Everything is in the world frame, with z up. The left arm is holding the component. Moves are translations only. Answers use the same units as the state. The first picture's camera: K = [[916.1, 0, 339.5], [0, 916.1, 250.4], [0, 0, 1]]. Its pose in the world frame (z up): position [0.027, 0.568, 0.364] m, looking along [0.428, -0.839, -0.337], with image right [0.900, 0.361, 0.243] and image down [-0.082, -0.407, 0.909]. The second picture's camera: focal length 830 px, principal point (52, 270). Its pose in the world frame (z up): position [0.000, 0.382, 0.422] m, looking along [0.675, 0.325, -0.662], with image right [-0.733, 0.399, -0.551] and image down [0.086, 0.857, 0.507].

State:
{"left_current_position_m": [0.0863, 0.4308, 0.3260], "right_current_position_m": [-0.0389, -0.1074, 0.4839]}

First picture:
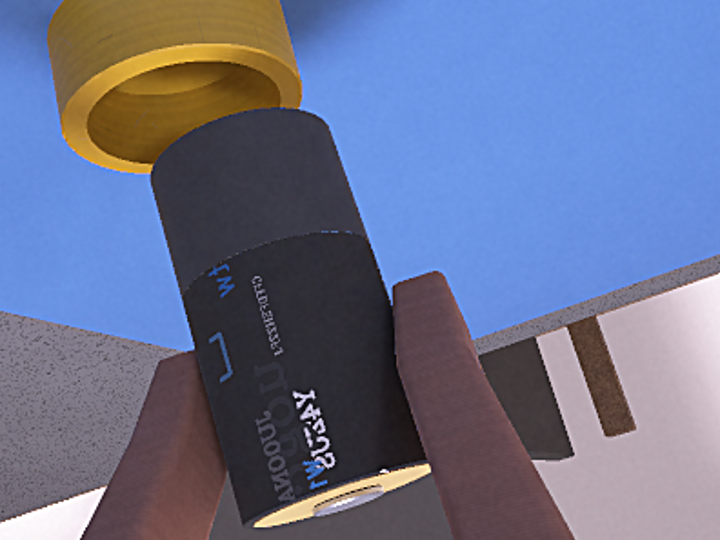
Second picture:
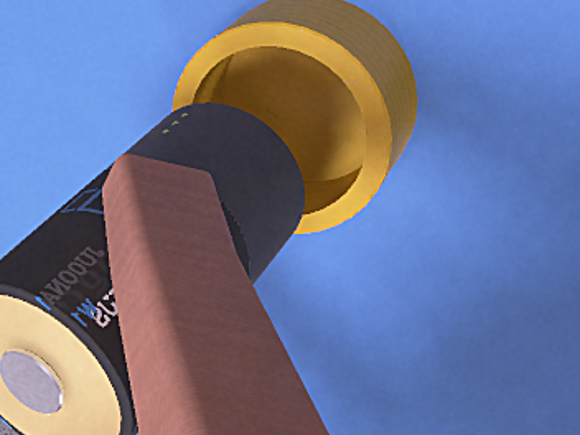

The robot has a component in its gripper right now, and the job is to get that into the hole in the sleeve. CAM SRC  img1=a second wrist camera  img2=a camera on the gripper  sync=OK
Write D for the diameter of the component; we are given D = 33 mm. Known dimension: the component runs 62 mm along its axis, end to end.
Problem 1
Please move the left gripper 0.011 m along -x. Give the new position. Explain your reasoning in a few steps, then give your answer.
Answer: Now at [0.0863, 0.4308, 0.3260]
Move by [-0.0110, 0.0000, 0.0000]
x: 0.0863 - 0.0110 = 0.0753
y: 0.4308 + 0.0000 = 0.4308
z: 0.3260 + 0.0000 = 0.3260
So: [0.0753, 0.4308, 0.3260]
